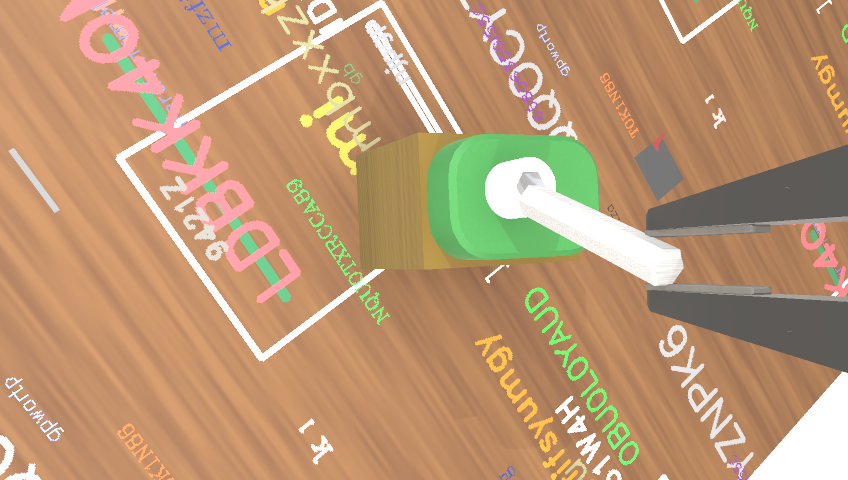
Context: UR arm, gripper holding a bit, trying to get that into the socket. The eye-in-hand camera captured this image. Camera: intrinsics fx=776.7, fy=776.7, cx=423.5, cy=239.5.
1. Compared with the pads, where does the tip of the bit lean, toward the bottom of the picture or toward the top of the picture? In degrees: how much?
Up, 20°
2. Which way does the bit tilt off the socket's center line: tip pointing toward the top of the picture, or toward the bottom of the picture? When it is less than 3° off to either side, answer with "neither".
Up
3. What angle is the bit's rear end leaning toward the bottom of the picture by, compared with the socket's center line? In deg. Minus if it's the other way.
20
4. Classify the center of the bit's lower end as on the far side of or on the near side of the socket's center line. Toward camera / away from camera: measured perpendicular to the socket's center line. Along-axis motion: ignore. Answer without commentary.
Near side
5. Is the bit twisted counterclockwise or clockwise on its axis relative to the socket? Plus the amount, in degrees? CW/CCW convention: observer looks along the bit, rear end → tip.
Clockwise, 2°
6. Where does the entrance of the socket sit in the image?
x=531, y=186
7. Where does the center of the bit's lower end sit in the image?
x=531, y=199
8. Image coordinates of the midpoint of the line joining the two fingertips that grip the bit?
x=653, y=260
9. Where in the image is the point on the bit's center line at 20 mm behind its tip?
x=579, y=223
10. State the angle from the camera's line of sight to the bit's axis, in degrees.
37°
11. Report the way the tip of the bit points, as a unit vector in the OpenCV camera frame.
[-0.43, -0.32, 0.85]
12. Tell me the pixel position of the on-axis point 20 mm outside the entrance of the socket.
x=577, y=179
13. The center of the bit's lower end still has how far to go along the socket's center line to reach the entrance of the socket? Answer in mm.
5.6 mm
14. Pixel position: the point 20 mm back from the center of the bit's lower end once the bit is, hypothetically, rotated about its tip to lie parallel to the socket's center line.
x=580, y=192
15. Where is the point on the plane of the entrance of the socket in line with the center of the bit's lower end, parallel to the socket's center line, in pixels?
x=520, y=201
